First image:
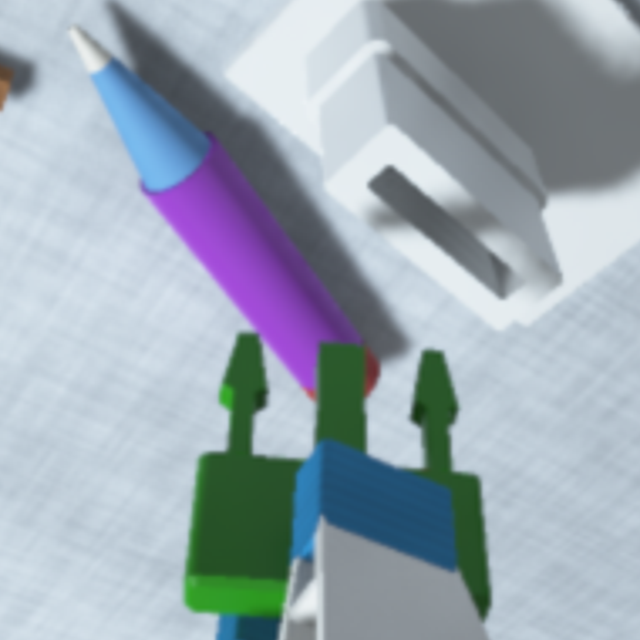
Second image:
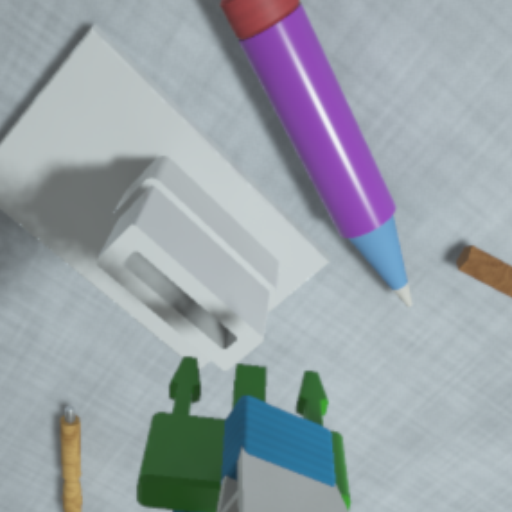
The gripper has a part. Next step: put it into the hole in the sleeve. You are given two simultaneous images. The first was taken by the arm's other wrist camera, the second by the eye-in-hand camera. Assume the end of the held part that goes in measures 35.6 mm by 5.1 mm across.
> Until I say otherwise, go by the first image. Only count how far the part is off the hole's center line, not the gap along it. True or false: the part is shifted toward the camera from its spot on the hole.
True

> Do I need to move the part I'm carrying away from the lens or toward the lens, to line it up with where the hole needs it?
I need to move it away from the lens.

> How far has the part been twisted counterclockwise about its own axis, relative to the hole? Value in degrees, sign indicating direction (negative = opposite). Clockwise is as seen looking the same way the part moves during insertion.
37

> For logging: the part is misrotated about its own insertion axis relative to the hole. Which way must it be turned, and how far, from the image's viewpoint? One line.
clockwise 37 degrees

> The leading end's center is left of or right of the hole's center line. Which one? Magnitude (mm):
left, 20.8 mm

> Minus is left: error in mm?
-20.8 mm

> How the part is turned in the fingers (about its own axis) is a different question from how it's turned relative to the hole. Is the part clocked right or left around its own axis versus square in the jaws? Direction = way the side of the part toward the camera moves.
left

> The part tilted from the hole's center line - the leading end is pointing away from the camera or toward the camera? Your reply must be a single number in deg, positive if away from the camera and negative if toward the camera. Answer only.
-3

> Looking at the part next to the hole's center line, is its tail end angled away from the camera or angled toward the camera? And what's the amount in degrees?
away, 3 deg
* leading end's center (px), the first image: (340, 352)
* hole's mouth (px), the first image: (449, 236)
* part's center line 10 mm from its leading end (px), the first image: (340, 399)
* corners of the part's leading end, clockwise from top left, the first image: (237, 330), (444, 350), (438, 373), (235, 354)
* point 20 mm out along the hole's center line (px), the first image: (465, 306)
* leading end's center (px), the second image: (250, 372)
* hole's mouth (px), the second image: (181, 302)
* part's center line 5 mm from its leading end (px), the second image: (249, 384)
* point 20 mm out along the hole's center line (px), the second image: (168, 342)
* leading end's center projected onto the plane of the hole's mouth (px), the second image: (260, 306)
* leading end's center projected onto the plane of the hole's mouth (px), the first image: (329, 238)

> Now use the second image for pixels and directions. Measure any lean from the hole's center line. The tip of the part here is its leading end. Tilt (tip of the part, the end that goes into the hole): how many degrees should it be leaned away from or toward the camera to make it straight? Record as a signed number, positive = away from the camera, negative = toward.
-5°
